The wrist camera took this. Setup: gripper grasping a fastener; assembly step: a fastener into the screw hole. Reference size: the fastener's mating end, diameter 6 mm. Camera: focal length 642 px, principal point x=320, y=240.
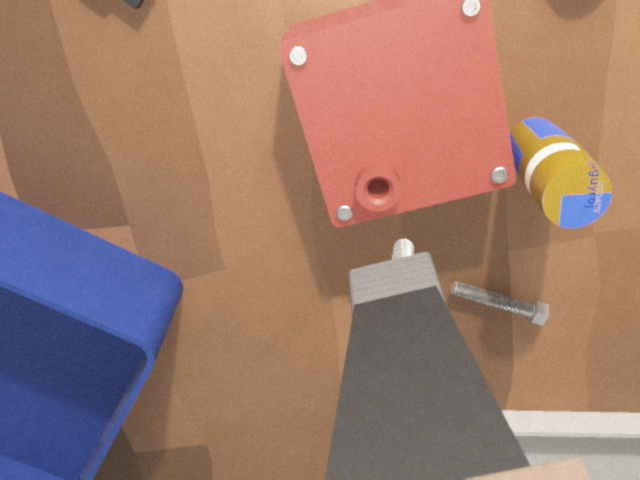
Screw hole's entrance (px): x=378, y=190
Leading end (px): x=403, y=247
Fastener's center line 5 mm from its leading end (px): x=403, y=255
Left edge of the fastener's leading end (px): x=393, y=248
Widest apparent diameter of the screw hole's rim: 22 px
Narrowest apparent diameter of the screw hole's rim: 20 px
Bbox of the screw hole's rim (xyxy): [367, 180, 389, 200]
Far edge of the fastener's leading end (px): x=405, y=256
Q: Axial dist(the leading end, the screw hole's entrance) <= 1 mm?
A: No
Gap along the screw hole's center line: 37 mm
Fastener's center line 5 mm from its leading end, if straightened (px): x=405, y=256
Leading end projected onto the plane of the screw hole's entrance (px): x=394, y=195
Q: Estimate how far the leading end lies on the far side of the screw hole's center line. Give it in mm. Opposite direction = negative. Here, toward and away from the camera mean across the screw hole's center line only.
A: +3
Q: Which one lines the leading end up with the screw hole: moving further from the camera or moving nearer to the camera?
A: Nearer
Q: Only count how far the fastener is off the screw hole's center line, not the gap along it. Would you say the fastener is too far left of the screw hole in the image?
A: No
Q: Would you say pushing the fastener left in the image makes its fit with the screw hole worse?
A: No
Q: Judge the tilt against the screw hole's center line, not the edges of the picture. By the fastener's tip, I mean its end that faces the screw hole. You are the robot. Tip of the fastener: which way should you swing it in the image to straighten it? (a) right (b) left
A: b
